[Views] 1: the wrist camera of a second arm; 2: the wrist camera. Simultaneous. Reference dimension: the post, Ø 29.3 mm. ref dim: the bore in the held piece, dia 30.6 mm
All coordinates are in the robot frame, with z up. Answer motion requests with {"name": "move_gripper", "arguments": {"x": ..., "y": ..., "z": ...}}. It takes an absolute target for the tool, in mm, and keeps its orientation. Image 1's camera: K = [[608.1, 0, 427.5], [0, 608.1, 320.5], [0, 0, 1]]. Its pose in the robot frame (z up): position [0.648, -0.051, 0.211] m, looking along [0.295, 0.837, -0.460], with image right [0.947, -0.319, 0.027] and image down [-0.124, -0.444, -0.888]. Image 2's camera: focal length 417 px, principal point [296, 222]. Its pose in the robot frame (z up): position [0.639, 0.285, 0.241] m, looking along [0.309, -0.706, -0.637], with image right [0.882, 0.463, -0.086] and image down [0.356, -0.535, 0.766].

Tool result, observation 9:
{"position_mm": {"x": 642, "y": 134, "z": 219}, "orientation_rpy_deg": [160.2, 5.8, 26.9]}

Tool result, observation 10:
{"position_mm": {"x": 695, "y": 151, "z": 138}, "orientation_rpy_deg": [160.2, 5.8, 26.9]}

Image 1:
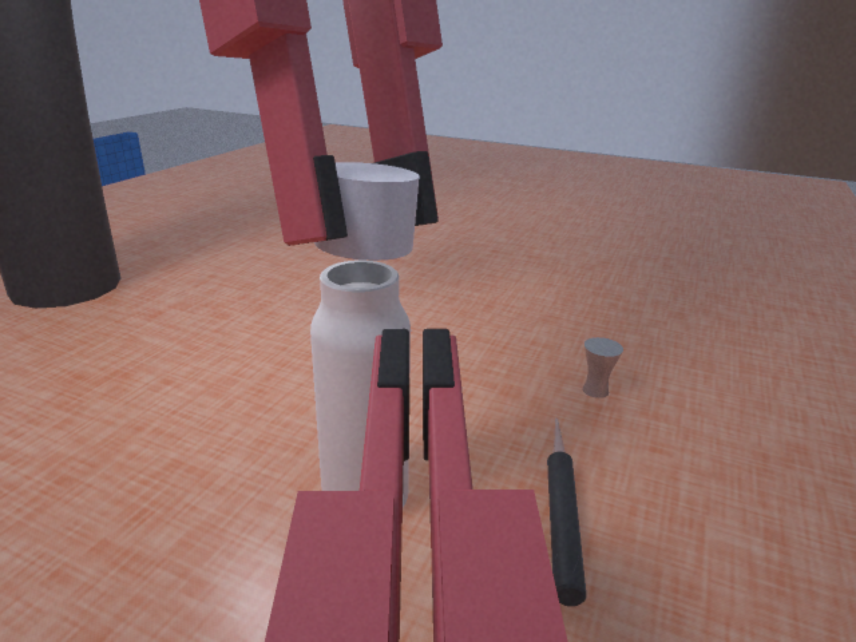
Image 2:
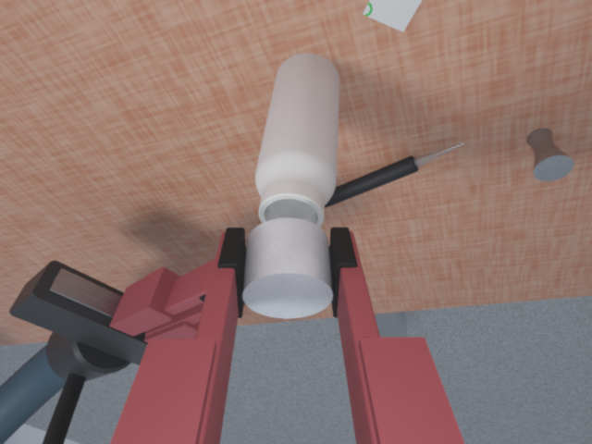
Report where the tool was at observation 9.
{"x": 642, "y": 134, "z": 219}

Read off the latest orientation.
[160.2, 5.8, 26.9]

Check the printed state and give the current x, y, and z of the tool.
{"x": 695, "y": 151, "z": 138}

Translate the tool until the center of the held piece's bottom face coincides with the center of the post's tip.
{"name": "move_gripper", "arguments": {"x": 694, "y": 154, "z": 126}}
